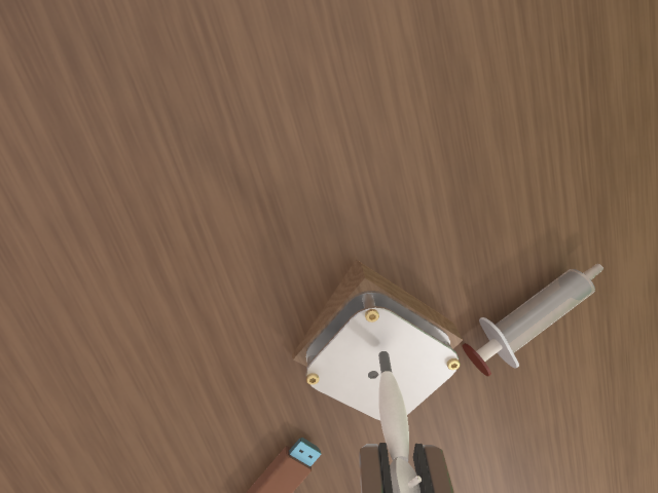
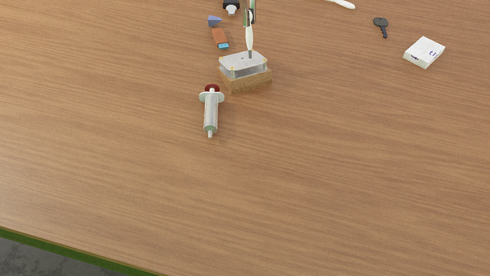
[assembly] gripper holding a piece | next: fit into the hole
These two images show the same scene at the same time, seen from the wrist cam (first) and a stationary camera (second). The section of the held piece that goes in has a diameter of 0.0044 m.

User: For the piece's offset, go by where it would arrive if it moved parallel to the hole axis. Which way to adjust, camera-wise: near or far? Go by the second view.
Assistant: Far.

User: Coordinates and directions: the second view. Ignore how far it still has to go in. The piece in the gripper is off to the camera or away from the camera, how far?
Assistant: To the camera, 10.5 mm.

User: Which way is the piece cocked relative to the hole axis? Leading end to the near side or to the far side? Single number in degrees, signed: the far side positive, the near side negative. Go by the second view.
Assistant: -3

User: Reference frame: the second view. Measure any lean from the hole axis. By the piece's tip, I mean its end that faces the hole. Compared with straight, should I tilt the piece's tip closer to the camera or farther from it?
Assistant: Farther from the camera.

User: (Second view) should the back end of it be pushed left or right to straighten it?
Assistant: left

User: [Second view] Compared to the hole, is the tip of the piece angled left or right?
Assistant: Left.

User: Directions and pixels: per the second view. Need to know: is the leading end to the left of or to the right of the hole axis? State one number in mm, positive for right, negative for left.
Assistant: 10.7

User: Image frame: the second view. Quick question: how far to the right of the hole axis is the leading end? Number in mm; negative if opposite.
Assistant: 10.7
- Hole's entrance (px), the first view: (373, 374)
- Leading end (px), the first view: (383, 354)
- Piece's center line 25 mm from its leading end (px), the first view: (391, 402)
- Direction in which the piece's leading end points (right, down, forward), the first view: [0.01, -0.46, 0.89]
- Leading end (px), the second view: (250, 58)
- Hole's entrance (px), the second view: (242, 58)
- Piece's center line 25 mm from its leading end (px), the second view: (249, 39)
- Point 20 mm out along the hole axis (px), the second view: (241, 44)
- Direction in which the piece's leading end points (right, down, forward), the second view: [0.05, 0.86, 0.51]
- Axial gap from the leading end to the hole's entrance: 3.4 mm
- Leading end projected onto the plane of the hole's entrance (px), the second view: (250, 60)
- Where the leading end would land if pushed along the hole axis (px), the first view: (382, 349)

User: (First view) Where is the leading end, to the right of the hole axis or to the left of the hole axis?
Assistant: Right
